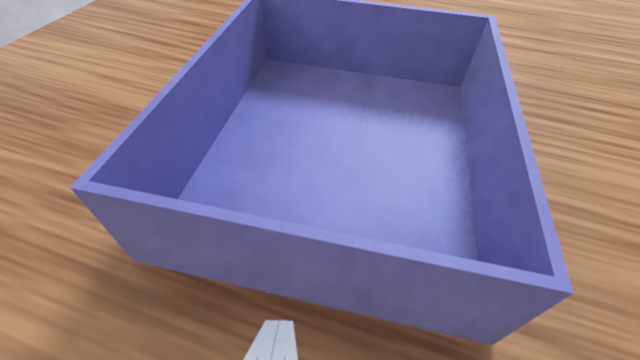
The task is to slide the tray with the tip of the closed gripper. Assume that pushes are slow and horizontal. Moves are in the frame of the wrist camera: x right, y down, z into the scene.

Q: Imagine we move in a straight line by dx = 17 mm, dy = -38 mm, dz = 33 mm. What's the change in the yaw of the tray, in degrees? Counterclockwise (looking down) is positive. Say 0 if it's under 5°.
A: 0
